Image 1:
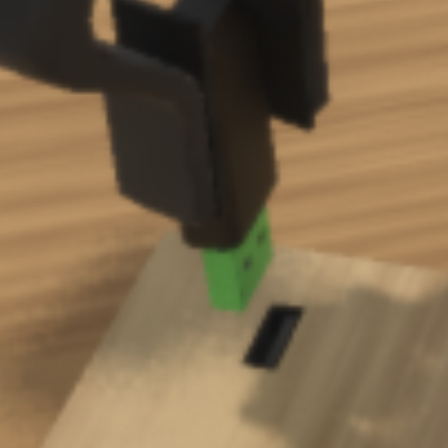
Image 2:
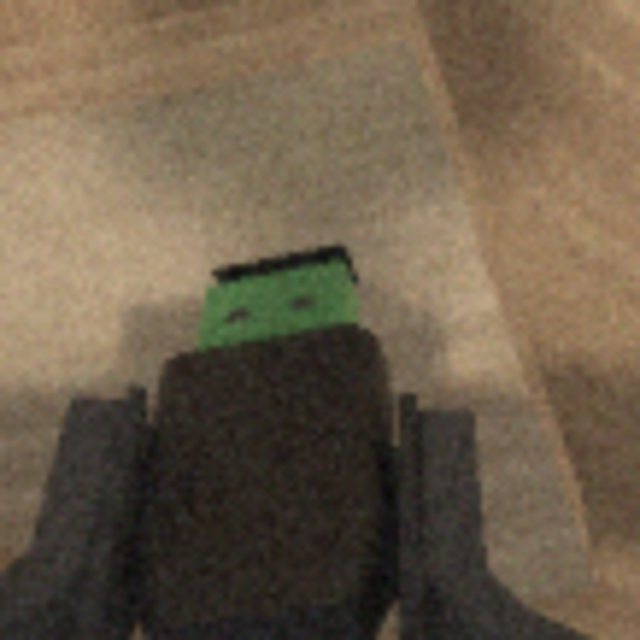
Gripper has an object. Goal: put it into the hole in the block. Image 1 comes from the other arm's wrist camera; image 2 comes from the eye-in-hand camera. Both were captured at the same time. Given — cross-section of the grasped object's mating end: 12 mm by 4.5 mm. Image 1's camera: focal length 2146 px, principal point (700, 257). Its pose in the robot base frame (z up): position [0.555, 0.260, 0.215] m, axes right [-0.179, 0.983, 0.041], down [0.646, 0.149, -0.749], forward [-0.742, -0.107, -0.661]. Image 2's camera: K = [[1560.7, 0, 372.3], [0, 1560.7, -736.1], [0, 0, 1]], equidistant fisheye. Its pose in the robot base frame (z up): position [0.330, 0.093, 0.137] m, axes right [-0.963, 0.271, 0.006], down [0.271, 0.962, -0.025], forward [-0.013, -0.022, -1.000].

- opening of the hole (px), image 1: (273, 336)
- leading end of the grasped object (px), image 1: (243, 282)
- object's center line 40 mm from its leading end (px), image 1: (201, 27)
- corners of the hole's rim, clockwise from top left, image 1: (270, 302), (306, 307), (276, 370), (239, 365)
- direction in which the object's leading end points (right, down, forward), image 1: [-0.01, 0.77, 0.64]
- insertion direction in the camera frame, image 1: [-0.04, 0.75, 0.66]
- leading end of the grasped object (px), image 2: (281, 292)
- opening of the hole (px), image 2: (285, 276)
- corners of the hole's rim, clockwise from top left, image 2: (210, 268), (344, 242), (360, 283), (227, 309)
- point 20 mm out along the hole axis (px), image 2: (274, 413)
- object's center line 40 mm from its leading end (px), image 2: (259, 615)
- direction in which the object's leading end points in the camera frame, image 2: [-0.02, 0.06, 1.00]
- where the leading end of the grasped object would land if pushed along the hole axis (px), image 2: (285, 242)
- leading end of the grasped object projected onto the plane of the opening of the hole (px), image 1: (249, 325)
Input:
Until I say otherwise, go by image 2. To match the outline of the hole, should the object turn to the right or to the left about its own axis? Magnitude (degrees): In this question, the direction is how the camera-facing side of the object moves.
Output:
0°
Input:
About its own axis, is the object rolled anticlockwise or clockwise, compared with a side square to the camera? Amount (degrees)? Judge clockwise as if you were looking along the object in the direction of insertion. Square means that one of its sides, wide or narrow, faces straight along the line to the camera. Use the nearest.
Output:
anticlockwise, 20°
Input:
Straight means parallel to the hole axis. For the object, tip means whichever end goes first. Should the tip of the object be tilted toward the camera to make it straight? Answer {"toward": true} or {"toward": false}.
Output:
{"toward": true}
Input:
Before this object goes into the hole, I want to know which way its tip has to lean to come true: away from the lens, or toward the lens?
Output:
Toward the lens
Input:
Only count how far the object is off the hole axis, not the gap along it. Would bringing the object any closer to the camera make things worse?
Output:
Yes
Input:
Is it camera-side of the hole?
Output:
Yes.
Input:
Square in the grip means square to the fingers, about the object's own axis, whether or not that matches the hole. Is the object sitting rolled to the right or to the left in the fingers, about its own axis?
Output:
left
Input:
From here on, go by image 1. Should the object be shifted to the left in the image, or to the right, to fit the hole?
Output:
It should be shifted to the right.
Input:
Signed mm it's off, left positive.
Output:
3.0 mm
